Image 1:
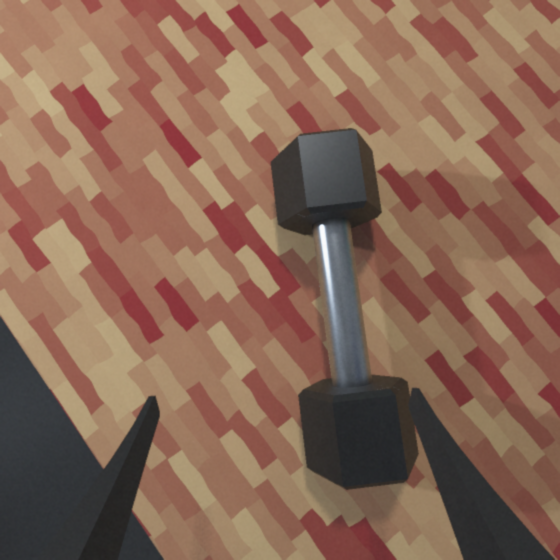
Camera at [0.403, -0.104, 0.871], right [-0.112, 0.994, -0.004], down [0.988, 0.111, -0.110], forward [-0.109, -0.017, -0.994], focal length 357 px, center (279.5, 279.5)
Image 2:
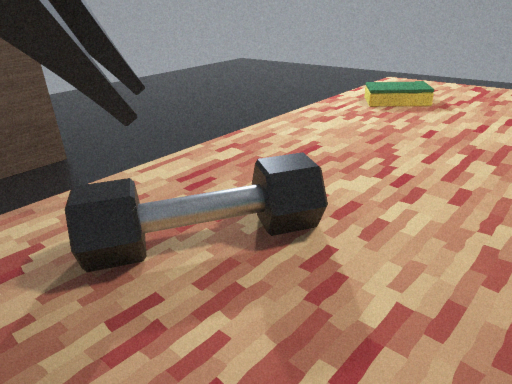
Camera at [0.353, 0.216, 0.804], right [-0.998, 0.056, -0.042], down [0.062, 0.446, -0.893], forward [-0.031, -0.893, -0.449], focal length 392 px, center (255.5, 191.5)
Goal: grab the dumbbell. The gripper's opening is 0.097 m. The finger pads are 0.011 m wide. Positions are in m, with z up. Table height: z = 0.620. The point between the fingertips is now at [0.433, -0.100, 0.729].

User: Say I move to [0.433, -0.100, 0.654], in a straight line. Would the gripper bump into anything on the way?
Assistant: Yes.

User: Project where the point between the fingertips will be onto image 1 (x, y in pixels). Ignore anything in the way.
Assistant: [283, 371]
